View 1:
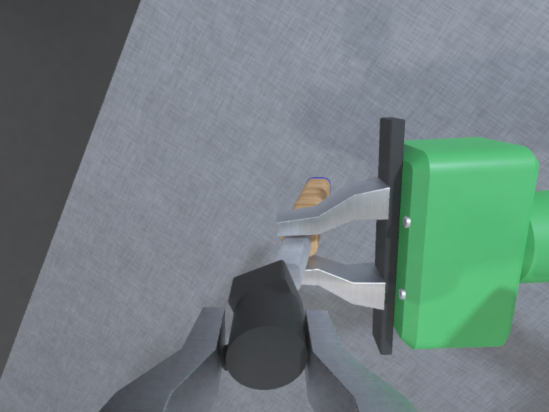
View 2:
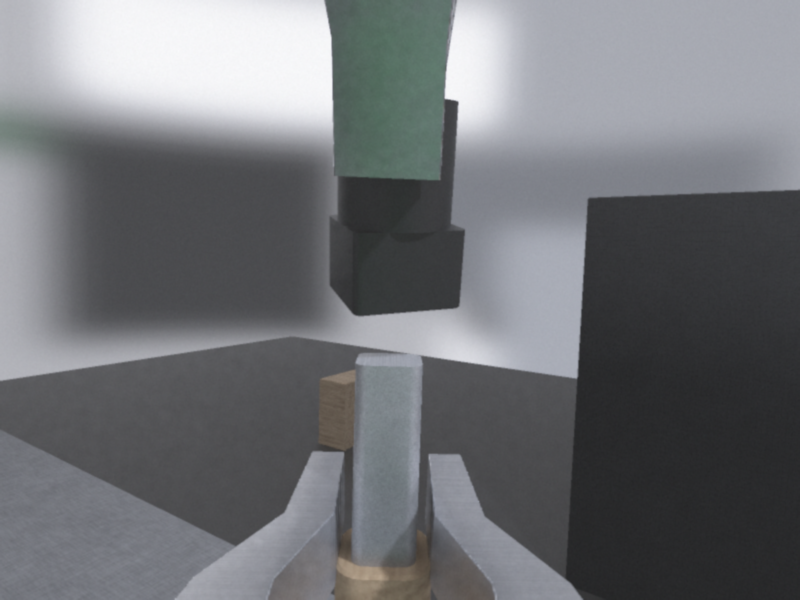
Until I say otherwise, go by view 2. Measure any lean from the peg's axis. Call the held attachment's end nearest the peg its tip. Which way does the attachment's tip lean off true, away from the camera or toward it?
Away
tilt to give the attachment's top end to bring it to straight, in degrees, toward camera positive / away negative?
-12.6°
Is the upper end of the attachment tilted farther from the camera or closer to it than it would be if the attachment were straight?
closer
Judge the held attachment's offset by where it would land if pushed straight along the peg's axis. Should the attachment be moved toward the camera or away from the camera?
toward the camera
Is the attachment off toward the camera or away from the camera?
away from the camera
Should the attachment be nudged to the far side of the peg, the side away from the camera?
No
